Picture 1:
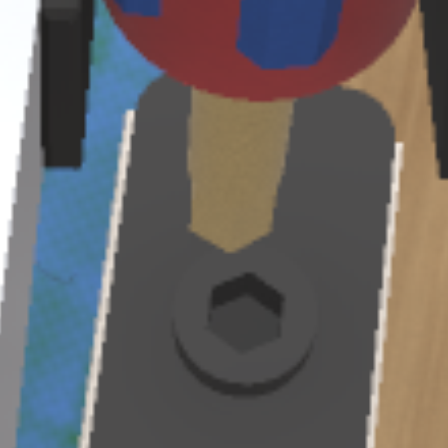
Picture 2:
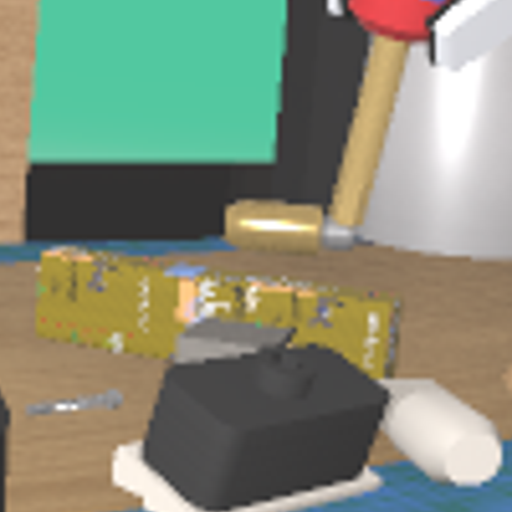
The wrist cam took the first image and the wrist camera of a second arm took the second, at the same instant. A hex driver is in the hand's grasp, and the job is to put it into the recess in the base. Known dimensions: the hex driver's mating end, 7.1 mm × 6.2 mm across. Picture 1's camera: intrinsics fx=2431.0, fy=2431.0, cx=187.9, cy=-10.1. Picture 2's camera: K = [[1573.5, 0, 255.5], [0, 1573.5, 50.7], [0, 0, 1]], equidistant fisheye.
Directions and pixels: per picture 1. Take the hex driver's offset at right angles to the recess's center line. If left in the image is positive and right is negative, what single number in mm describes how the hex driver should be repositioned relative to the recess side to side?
-2.2 mm
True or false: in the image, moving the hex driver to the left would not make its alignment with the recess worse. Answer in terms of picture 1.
False
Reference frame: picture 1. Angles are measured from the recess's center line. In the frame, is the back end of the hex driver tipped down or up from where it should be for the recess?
up
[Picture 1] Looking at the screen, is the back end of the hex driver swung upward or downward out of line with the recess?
upward
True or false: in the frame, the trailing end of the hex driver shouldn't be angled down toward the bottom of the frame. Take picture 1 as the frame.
False
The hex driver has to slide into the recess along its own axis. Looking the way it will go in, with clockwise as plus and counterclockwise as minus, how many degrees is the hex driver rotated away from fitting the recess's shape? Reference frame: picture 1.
-5.6°
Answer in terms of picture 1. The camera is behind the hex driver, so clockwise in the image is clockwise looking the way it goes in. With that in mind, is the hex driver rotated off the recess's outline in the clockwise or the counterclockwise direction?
It's rotated off in the counterclockwise direction.
